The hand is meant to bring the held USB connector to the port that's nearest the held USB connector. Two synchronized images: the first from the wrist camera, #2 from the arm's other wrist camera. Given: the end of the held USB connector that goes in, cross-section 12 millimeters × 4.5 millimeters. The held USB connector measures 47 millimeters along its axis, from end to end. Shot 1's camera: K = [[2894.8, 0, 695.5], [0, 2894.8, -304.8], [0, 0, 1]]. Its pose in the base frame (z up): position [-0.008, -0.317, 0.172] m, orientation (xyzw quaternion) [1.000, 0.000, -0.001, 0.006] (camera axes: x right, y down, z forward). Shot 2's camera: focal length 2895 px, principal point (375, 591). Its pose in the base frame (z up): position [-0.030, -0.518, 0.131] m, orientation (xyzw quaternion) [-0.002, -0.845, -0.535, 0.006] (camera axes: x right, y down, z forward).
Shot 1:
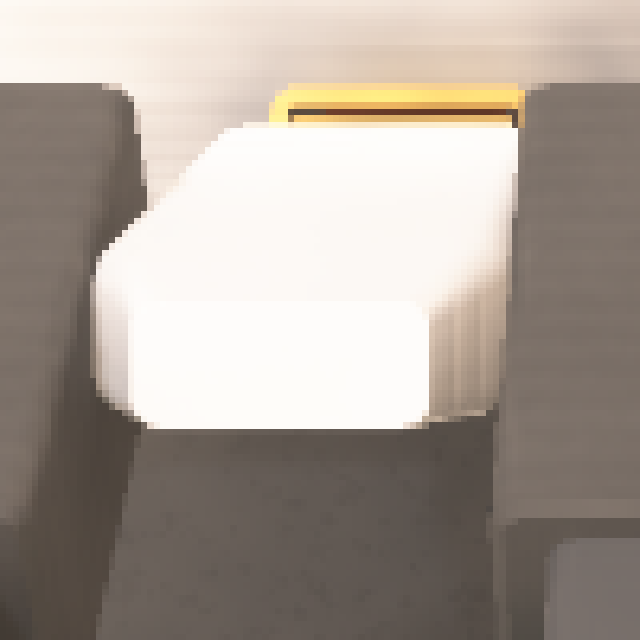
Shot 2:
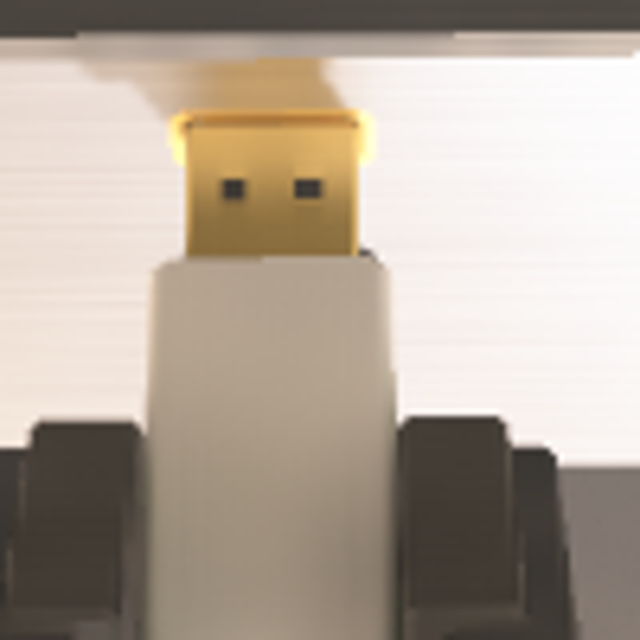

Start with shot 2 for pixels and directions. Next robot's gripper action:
It's lined up and straight, so slide it straight in.
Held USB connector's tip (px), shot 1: (403, 155)
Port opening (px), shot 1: (403, 150)
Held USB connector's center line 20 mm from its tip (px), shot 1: (360, 227)
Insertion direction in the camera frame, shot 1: [0.00, -0.01, 1.00]
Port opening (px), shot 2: (272, 139)
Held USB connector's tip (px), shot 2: (272, 139)
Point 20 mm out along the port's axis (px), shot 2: (272, 383)
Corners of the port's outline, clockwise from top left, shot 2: (182, 119), (361, 117), (361, 158), (186, 160)
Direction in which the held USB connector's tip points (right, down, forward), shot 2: [-0.01, -0.90, 0.43]
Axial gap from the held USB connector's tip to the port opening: 0 mm
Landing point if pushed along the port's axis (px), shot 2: (272, 137)
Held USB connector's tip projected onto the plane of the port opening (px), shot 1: (403, 155)
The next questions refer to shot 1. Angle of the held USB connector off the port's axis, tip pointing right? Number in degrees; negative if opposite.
0
